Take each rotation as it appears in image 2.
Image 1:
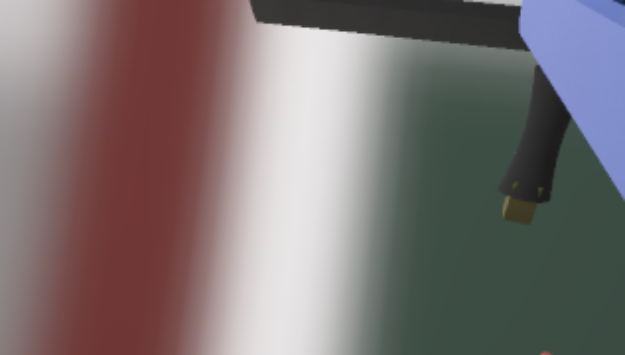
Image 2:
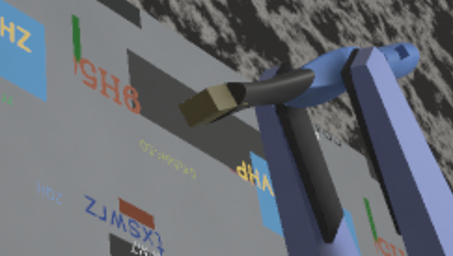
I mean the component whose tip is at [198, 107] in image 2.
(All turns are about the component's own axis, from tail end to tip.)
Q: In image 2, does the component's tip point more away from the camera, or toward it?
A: Toward
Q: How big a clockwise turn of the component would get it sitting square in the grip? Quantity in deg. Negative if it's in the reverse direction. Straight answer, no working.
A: 18
